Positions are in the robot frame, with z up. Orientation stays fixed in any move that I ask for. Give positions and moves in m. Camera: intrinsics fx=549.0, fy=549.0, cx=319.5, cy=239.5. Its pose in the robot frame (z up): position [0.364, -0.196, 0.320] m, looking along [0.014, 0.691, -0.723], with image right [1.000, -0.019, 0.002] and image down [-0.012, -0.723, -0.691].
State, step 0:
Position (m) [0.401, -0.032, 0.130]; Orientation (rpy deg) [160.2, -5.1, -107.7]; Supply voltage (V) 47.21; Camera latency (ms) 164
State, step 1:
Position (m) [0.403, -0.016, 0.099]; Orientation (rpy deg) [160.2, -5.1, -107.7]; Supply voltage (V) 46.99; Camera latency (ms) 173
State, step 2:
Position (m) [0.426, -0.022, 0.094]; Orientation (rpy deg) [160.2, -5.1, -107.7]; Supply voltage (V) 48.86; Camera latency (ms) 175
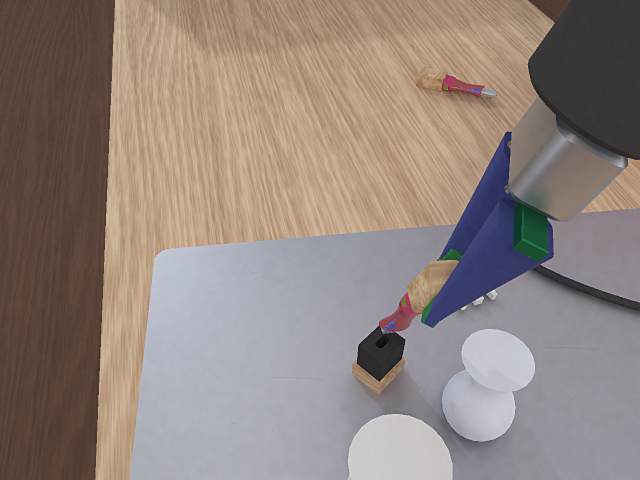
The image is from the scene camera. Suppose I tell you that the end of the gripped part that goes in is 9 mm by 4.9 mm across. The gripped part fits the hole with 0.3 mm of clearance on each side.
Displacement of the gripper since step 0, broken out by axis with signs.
[0.025, 0.010, -0.036]
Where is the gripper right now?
[0.426, -0.022, 0.094]
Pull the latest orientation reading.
[160.2, -5.1, -107.7]
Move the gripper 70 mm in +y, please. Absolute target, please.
[0.426, 0.048, 0.094]
